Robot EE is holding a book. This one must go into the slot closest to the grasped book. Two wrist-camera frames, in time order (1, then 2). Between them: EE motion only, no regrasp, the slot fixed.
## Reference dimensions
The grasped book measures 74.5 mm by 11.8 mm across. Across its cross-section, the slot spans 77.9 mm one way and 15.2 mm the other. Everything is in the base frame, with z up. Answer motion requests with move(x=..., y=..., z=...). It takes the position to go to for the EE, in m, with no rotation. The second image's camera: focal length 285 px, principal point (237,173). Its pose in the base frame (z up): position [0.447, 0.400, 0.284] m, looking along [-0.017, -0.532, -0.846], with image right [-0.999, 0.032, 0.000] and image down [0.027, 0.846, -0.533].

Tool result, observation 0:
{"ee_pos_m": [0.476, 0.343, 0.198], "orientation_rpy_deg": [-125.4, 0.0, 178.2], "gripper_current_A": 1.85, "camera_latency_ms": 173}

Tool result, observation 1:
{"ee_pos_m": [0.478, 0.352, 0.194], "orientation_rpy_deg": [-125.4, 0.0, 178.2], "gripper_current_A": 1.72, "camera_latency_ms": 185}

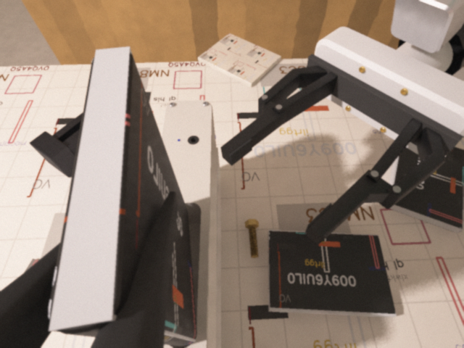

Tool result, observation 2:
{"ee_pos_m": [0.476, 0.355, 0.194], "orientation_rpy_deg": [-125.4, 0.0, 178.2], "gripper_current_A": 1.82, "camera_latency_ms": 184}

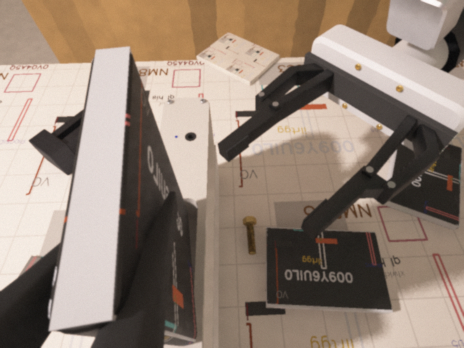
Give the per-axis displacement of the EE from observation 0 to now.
[0.000, 0.012, -0.004]
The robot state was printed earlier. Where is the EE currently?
[0.476, 0.355, 0.194]
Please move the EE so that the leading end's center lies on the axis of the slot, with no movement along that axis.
move(x=0.476, y=0.351, z=0.194)
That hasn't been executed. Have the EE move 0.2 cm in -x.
move(x=0.474, y=0.355, z=0.194)
